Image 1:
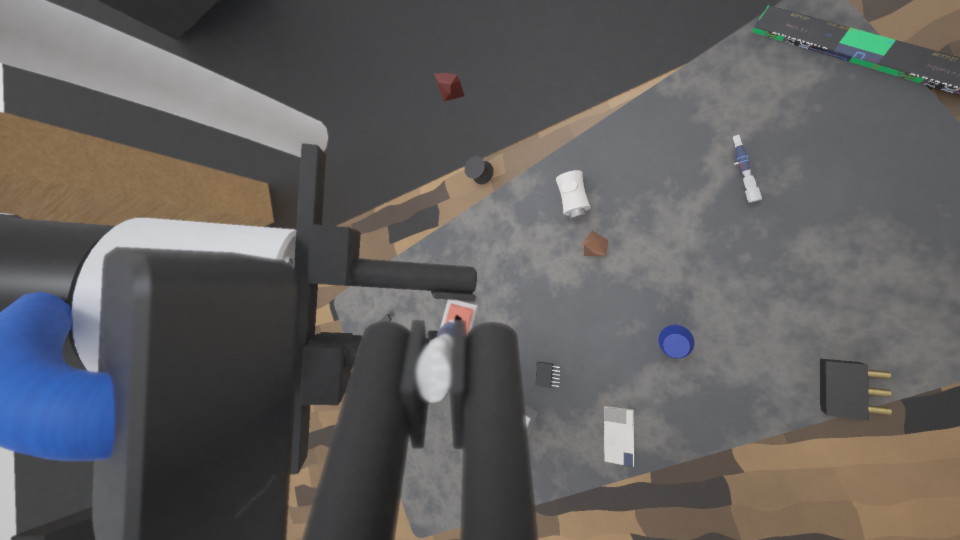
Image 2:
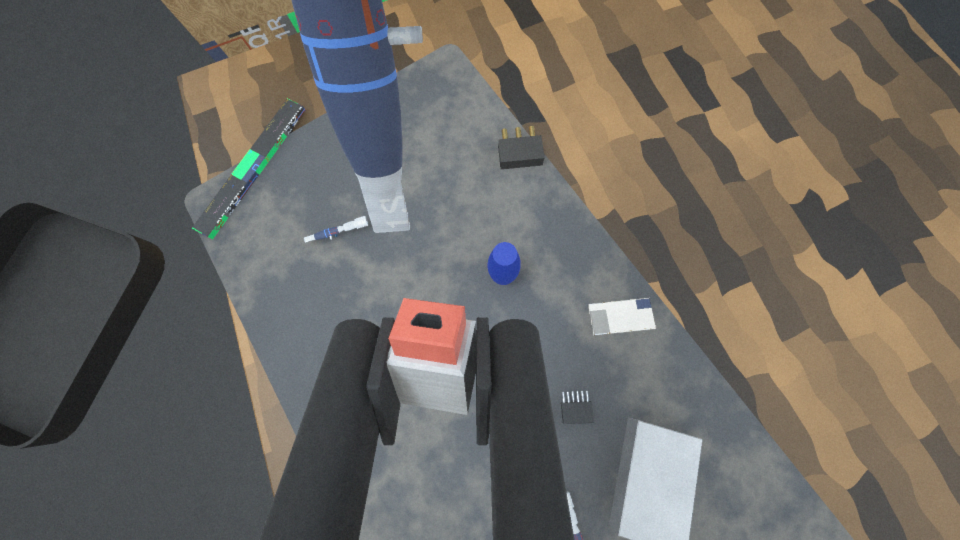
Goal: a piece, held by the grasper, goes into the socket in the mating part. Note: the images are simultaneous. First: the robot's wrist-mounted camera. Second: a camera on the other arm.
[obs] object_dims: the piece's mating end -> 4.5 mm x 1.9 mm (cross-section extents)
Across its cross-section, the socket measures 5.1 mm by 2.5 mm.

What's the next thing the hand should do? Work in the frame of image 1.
Twist the piece 15° clockwise, as seen from its rear end. Move the piece 1.8 mm down in the image. Then guide it straight in.
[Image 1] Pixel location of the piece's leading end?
(452, 326)
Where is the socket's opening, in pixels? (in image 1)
(457, 322)
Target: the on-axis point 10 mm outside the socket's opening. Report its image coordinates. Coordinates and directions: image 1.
(455, 326)
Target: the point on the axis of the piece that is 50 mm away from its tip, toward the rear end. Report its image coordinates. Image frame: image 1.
(435, 370)
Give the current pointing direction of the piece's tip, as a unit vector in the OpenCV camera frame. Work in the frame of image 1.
[0.01, 0.00, 1.00]
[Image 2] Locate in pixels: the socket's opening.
(427, 320)
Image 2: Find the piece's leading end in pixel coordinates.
(392, 226)
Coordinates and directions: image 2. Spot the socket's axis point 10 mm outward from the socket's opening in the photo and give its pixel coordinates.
(419, 282)
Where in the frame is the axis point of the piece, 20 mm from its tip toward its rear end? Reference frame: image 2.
(351, 56)
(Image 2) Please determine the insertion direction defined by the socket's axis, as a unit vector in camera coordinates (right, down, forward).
[0.03, 0.66, 0.75]
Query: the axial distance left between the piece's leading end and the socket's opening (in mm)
21.5 mm
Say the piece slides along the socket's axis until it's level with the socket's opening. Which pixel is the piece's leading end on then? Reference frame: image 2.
(416, 323)
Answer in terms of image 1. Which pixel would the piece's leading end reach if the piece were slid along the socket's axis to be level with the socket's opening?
(456, 317)
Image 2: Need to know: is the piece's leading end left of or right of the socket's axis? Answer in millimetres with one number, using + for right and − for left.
-1.9
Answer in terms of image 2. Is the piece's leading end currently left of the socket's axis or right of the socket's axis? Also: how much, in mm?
left, 1.9 mm
